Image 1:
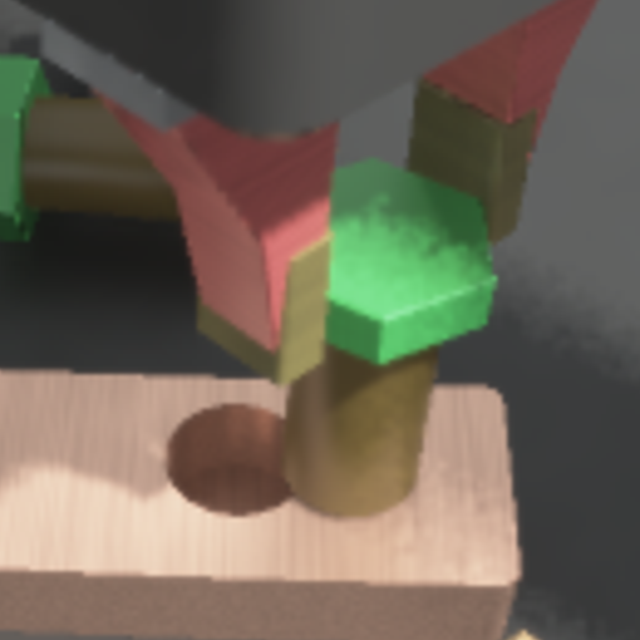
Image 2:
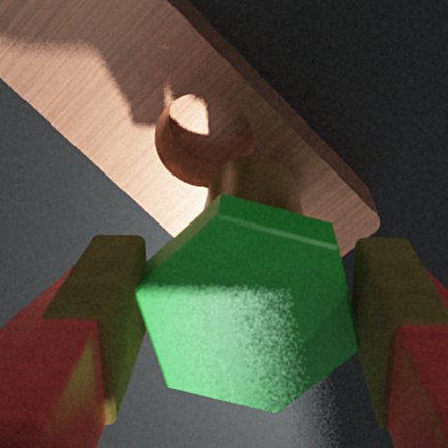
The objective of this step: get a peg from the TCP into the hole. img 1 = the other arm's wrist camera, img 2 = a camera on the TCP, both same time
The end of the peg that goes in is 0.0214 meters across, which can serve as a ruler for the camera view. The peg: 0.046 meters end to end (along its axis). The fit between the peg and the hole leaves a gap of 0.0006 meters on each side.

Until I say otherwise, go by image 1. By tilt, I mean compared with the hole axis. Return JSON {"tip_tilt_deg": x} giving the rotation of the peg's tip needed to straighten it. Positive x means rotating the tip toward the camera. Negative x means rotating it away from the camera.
{"tip_tilt_deg": -4}

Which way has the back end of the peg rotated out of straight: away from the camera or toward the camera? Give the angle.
Away from the camera, 4°

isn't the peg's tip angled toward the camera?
yes

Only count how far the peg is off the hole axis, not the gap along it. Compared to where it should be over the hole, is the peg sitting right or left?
right

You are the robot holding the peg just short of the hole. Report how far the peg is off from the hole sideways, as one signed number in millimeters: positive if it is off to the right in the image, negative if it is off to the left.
+17.7 mm
